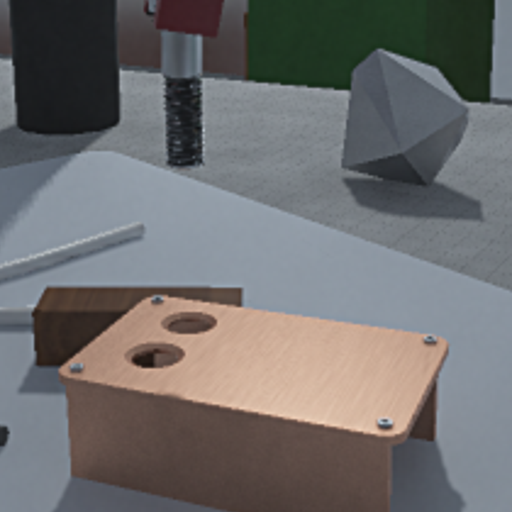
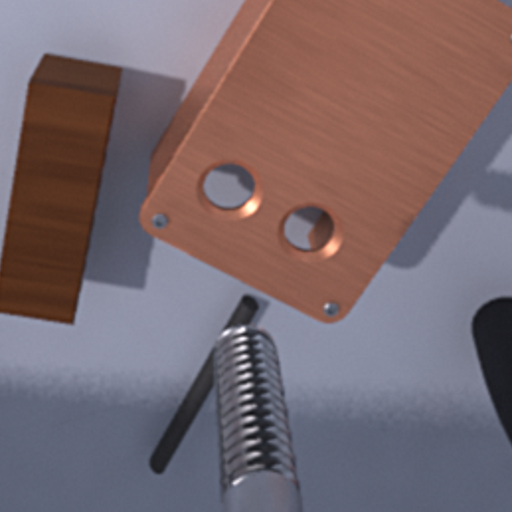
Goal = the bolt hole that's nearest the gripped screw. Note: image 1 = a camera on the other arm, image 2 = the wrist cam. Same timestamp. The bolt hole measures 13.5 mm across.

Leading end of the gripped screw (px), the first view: (185, 164)
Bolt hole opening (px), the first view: (189, 322)
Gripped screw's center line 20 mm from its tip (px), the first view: (183, 98)
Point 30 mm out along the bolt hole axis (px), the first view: (186, 230)
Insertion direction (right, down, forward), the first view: [0.03, 0.96, 0.27]
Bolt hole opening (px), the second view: (229, 190)
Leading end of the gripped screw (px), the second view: (245, 349)
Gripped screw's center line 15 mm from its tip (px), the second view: (253, 426)
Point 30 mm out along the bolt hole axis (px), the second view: (238, 272)
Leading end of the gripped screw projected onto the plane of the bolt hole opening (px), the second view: (228, 189)
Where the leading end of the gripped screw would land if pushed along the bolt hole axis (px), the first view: (189, 322)
